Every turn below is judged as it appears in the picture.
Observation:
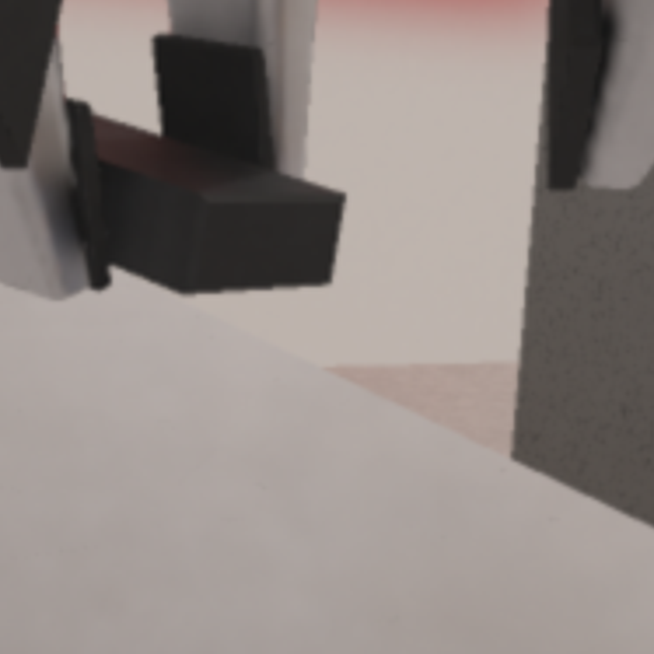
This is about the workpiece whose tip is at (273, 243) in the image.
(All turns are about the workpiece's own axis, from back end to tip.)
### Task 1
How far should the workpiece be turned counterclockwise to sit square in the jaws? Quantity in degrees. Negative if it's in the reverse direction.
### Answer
17
